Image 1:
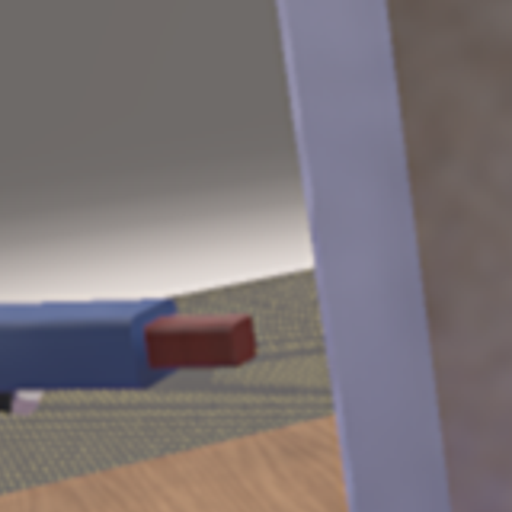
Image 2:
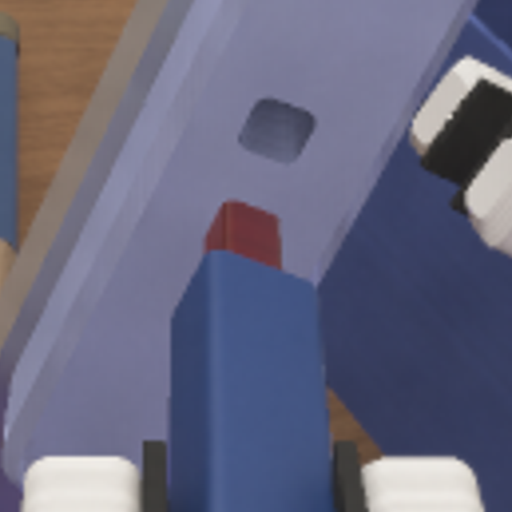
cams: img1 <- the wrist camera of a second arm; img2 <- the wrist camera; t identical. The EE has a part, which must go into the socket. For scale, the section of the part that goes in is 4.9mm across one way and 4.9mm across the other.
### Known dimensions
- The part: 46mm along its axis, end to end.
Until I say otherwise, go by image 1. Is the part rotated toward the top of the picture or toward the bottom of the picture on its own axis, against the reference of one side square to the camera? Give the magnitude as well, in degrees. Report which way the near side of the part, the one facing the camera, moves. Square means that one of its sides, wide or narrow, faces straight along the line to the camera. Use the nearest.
Can't tell exactly from this view: probably between 2° up and 31° down. I'd look again from closer, or from another side.

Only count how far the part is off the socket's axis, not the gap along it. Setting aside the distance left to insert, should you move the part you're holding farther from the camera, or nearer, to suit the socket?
Nearer

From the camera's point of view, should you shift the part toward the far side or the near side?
The near side

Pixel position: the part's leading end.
(245, 340)

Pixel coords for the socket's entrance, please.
(365, 335)

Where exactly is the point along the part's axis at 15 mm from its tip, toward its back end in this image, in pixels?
(117, 343)

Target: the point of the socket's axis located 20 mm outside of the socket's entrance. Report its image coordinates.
(186, 339)

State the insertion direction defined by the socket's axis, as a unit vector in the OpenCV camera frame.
[0.96, -0.04, -0.27]

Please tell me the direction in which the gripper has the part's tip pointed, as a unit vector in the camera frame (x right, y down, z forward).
[0.96, -0.04, -0.27]

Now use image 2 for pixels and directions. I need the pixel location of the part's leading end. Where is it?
(241, 229)

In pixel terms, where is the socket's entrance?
(277, 130)

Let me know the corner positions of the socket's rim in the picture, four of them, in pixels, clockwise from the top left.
(260, 93), (320, 116), (293, 167), (233, 145)

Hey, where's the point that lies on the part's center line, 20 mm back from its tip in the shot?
(247, 391)

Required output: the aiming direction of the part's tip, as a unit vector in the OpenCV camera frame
[0.03, -0.47, 0.88]

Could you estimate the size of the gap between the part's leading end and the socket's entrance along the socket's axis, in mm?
15.1 mm

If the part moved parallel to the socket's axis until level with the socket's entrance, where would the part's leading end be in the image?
(238, 129)

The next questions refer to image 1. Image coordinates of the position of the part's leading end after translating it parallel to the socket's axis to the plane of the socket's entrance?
(379, 337)

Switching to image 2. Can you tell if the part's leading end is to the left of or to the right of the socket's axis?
Left

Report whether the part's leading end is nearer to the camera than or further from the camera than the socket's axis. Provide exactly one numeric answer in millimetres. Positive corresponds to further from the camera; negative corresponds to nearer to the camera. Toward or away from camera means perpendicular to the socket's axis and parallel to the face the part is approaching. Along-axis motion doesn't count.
-0.3
